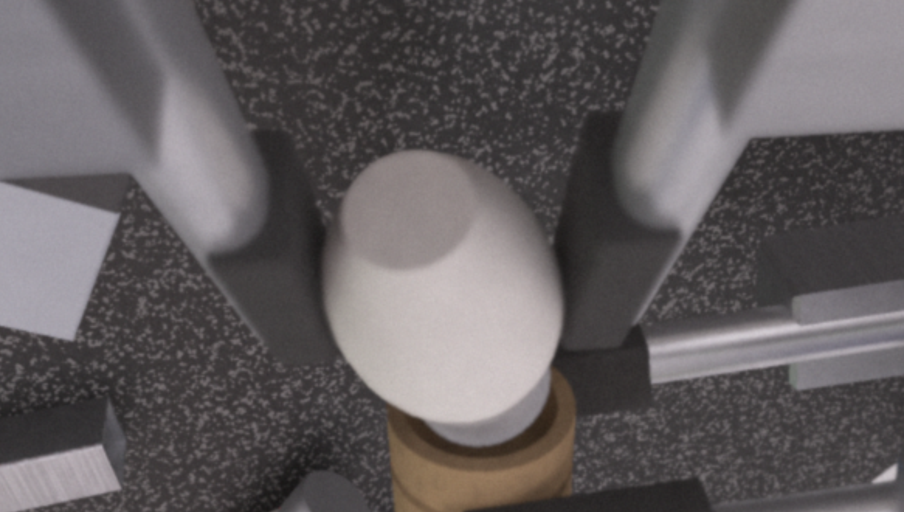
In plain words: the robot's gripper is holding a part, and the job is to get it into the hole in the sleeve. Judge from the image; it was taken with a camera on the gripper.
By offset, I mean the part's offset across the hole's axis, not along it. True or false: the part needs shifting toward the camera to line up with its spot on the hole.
False

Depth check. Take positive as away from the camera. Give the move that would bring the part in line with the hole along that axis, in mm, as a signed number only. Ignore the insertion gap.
+2.0

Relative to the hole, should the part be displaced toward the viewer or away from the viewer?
Away from the viewer

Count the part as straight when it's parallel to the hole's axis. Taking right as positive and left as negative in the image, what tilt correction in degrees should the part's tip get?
-7°

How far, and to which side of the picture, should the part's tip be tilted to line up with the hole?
7° to the left

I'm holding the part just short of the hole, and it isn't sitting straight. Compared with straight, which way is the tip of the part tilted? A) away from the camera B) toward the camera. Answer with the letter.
A
